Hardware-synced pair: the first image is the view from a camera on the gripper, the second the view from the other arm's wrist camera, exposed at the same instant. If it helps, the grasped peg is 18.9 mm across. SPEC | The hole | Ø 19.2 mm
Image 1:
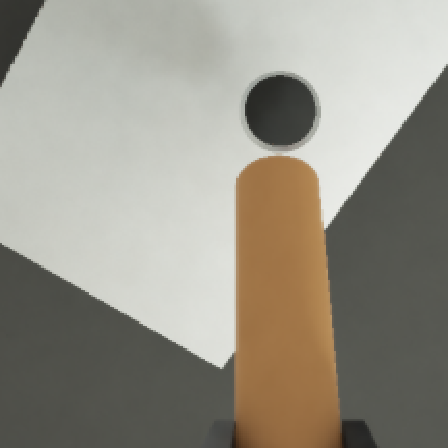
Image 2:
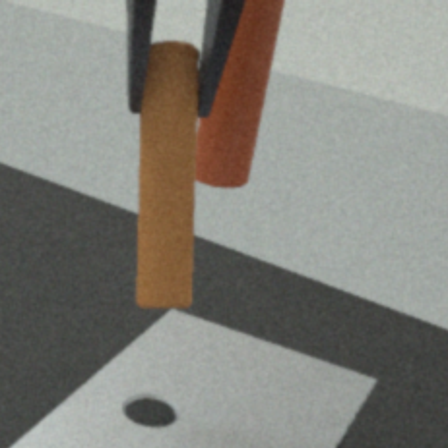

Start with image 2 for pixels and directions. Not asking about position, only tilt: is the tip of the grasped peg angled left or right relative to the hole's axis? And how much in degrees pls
7° right
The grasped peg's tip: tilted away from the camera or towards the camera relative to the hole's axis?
Towards
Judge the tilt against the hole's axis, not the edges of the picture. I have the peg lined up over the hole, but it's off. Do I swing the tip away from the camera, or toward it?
Away from the camera.
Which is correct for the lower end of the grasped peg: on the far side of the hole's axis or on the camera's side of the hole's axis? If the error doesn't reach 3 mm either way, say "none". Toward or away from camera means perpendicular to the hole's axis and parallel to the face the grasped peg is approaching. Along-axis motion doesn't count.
Far side
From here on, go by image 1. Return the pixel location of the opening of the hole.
x=280, y=112
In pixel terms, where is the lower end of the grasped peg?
x=277, y=181
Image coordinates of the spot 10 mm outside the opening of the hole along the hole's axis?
x=279, y=121
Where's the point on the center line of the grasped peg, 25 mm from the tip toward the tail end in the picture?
x=281, y=267
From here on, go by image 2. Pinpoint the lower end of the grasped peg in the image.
x=163, y=307
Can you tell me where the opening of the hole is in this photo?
x=151, y=409
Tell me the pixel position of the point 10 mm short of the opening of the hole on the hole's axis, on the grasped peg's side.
x=154, y=387
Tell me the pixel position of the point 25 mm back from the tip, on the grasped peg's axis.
x=165, y=232
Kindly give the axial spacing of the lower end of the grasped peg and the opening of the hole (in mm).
38
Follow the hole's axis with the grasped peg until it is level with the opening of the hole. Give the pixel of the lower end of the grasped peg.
x=150, y=399
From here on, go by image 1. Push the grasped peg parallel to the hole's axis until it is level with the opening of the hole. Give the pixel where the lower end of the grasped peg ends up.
x=279, y=138
